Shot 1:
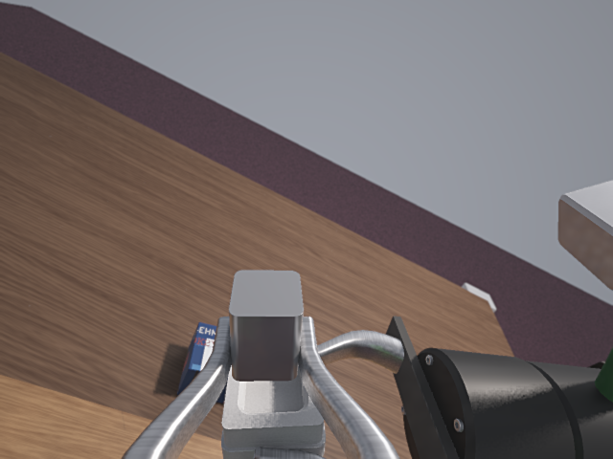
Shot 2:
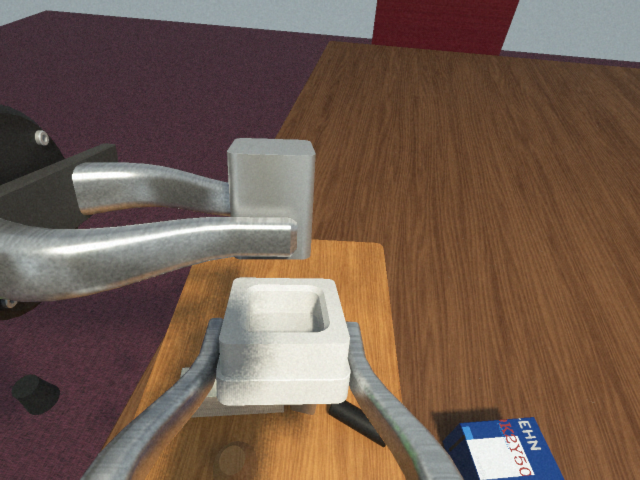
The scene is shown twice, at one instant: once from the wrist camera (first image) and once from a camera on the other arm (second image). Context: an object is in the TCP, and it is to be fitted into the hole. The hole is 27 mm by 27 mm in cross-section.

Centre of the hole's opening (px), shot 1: (273, 381)
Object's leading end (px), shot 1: (265, 353)
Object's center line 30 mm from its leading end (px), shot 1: (266, 297)
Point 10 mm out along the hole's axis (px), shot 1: (273, 366)
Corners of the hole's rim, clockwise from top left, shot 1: (245, 358), (301, 356), (305, 408), (240, 411)
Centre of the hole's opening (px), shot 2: (285, 306)
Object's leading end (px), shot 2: (272, 242)
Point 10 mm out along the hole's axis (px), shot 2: (286, 282)
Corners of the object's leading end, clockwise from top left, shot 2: (239, 227), (306, 228), (311, 259), (231, 259)
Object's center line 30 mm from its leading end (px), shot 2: (272, 155)
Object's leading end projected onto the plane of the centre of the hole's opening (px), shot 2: (271, 301)
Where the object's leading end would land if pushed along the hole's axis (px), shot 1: (266, 391)
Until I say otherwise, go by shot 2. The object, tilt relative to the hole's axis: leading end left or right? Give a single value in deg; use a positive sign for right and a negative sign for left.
1
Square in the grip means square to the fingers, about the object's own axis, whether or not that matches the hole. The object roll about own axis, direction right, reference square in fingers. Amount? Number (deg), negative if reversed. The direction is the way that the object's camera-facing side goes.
0
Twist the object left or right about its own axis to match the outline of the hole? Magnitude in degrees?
0°
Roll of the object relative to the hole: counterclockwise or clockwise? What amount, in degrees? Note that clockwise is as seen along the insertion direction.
0°
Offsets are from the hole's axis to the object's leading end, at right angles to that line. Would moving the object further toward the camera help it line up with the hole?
Yes
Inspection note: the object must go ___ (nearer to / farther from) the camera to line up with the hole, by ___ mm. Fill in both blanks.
Nearer to, 3.0 mm
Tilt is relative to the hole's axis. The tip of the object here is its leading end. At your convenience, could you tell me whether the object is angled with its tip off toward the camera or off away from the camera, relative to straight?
Away
